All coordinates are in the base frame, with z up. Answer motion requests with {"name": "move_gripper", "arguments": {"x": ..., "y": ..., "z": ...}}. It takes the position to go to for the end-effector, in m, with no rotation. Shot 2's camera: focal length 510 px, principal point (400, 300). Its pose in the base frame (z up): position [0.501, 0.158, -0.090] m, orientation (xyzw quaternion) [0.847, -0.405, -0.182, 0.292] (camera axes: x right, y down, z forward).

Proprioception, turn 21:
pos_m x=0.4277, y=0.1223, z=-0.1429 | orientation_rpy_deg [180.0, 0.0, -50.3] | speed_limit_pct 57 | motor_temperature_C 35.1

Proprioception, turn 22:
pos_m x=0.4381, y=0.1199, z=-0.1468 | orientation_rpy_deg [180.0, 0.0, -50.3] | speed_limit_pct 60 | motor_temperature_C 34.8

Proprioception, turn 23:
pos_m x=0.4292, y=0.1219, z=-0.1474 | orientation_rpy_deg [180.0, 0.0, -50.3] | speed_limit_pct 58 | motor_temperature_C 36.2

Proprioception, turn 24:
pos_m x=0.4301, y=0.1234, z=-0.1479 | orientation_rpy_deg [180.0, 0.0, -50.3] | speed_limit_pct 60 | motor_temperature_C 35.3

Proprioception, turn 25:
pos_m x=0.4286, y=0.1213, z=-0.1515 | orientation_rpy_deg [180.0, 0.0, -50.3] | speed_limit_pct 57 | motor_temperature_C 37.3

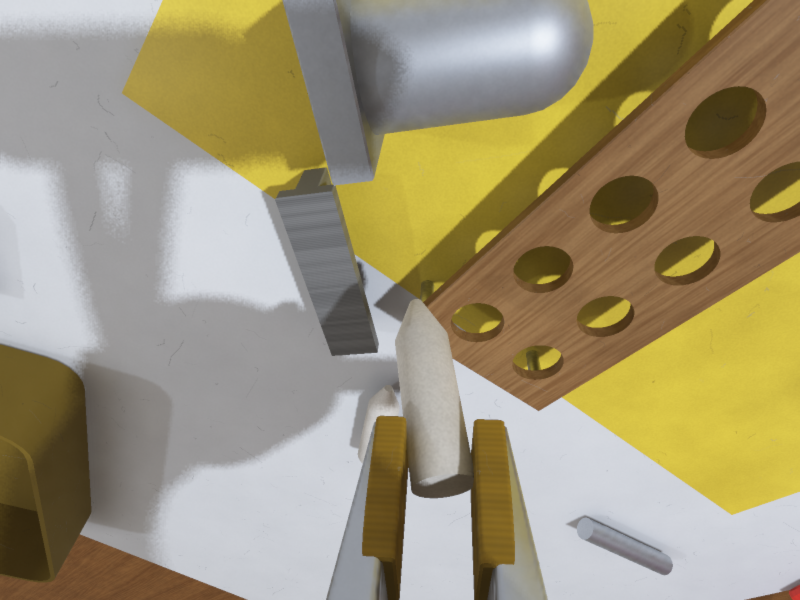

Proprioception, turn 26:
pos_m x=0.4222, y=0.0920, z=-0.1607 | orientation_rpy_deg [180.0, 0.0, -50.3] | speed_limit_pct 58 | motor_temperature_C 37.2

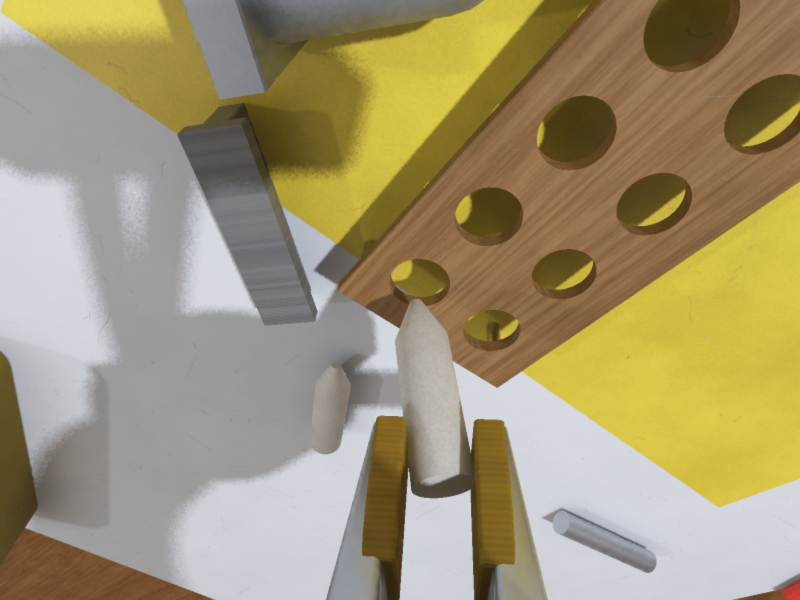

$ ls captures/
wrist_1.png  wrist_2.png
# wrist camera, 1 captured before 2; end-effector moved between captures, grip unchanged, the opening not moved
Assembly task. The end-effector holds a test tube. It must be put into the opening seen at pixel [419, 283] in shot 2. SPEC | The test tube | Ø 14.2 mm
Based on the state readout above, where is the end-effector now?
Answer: x=0.4222, y=0.0920, z=-0.1607
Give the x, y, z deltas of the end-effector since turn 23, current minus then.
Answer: x=-0.0070, y=-0.0299, z=-0.0133
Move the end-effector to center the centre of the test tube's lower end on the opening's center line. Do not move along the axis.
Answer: {"name": "move_gripper", "arguments": {"x": 0.4232, "y": 0.0919, "z": -0.1607}}
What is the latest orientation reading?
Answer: [180.0, 0.0, -50.3]
